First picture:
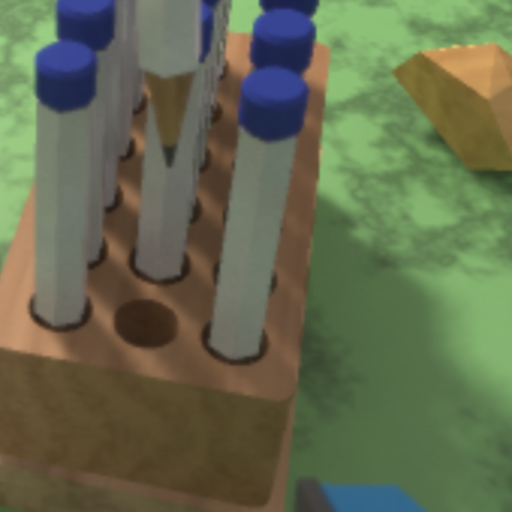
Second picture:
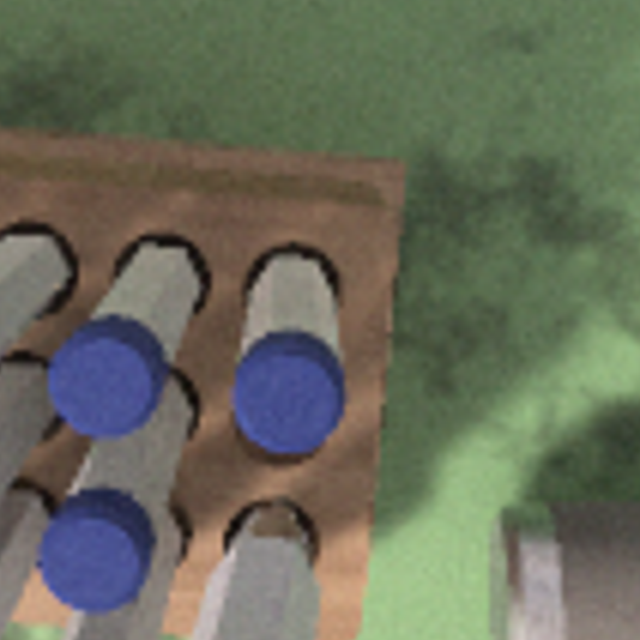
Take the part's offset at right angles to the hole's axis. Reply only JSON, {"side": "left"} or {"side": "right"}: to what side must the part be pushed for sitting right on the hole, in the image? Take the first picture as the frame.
{"side": "left"}
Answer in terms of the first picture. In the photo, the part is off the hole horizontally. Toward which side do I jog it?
The left side
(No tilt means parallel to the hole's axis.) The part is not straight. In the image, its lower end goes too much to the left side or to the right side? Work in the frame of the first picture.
right
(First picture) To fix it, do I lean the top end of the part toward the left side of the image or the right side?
Right side
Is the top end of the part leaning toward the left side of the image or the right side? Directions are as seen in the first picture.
Left side
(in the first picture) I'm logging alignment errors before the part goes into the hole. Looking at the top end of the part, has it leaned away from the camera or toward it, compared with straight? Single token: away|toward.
away
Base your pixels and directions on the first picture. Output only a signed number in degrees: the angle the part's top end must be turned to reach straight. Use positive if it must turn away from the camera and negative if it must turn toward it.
-4
